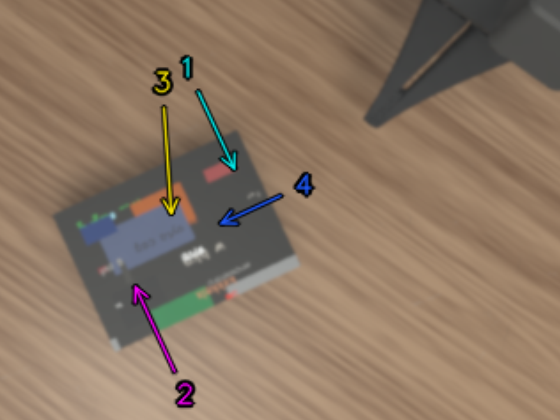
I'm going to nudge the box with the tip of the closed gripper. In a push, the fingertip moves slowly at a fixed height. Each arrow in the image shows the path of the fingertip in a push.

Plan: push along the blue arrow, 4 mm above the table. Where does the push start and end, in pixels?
From (280, 195) to (221, 223)

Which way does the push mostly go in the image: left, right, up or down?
left

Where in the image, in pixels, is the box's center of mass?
(173, 242)

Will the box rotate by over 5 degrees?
No
